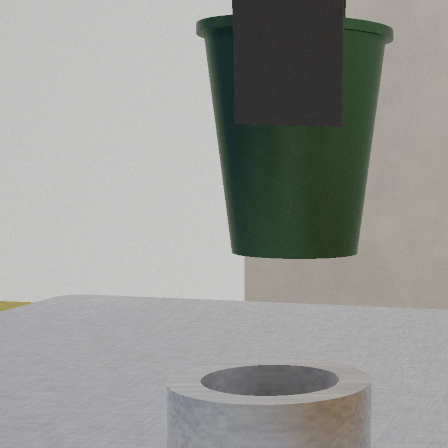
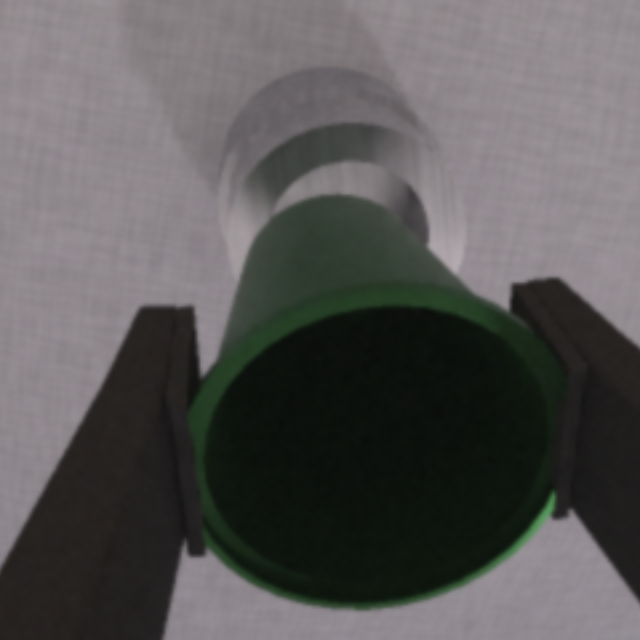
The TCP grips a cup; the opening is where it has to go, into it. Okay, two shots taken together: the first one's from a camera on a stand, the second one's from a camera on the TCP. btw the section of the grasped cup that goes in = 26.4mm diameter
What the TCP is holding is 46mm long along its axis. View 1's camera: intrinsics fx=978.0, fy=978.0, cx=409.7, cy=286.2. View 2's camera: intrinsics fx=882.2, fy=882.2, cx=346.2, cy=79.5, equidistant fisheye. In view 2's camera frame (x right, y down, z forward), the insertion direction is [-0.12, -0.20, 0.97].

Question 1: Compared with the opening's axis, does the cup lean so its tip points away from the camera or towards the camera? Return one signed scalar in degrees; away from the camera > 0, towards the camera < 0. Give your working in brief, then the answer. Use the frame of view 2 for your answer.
If it were straight, the cup would be seen about 25° from end-on
It's seen about 25° from end-on
Its back end leans 25 - 25 = 0°
So: 0
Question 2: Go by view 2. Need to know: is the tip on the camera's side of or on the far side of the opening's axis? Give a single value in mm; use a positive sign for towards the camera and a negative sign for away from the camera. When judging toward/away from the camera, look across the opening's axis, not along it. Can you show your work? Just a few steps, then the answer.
View 2: tip at [333, 279], opening at [348, 239]
View 1: tip at [295, 252], opening at [270, 379]
Let g be the gap along the axis, d the offset away from view 2's camera, and s the offset to the right in view 2
s ≈ -4.1 mm
In view 2 it looks 4.8 mm out along the axis: 0.39 g + 0.92 d + 0.03 s = 4.8
In view 1 it looks 26.8 mm out along the axis: 0.97 g - 0.04 d - 0.22 s = 26.8
Solving: g = 26.5 mm, d = -5.9 mm
So: 5.9
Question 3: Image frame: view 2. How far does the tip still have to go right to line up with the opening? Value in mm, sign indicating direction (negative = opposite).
4.1
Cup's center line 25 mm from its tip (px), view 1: [295, 132]
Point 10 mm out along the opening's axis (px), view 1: [270, 332]
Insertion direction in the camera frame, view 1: [-0.02, 0.99, 0.13]
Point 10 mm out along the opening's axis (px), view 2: [356, 262]
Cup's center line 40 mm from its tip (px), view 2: [374, 435]
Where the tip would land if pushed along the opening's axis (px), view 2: [317, 216]
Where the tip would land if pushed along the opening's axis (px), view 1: [294, 374]
